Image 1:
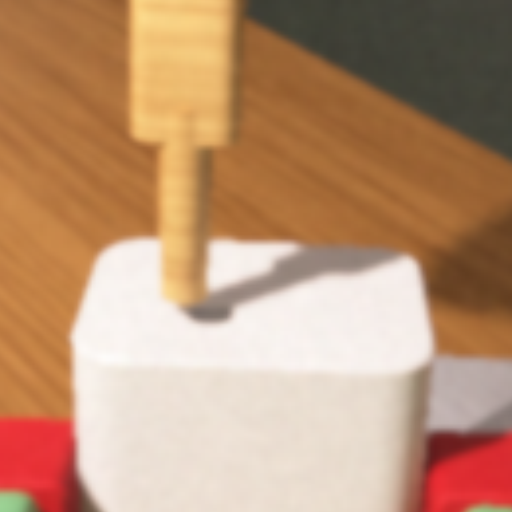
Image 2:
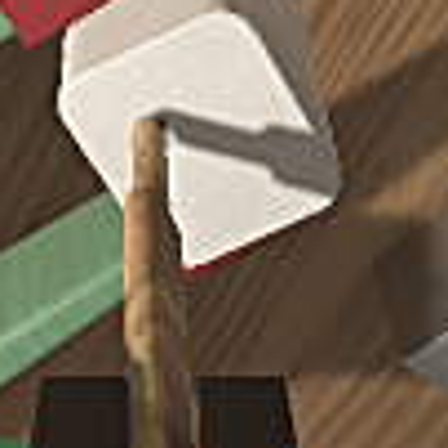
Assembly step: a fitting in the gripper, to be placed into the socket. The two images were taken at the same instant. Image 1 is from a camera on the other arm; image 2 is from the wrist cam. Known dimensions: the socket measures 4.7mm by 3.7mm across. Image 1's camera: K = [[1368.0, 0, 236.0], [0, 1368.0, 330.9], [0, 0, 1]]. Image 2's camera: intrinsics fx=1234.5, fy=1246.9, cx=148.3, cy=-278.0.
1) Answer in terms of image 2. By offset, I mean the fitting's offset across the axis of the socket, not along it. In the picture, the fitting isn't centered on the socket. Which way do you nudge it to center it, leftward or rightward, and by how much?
Rightward, 1 mm
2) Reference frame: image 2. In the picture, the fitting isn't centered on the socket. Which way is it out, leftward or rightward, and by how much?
Leftward, 1 mm
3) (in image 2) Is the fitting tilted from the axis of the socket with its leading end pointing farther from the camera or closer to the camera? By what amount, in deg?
Closer, 1°
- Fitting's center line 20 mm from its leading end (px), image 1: (187, 74)
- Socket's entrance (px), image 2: (160, 134)
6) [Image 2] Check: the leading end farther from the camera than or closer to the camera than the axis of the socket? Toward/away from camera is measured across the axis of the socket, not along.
Closer
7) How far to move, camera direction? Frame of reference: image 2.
2 mm away from the camera.
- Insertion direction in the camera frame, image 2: [-0.01, -0.32, 0.95]
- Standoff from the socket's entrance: 2 mm
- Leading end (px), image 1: (183, 294)
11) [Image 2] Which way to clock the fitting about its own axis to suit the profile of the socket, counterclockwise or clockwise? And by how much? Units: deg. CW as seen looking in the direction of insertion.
Unclear from this view: somewhere between 2° clockwise and 26° counterclockwise. I'd look again from closer, or from another side.
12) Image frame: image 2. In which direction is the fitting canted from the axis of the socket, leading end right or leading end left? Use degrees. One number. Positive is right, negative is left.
0
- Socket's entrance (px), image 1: (210, 313)
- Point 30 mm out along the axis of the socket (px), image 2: (166, 333)
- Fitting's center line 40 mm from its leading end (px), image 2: (160, 427)
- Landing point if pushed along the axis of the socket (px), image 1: (183, 312)
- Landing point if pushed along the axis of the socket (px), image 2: (150, 119)
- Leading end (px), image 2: (150, 129)
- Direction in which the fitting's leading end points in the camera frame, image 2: [-0.02, -0.34, 0.94]
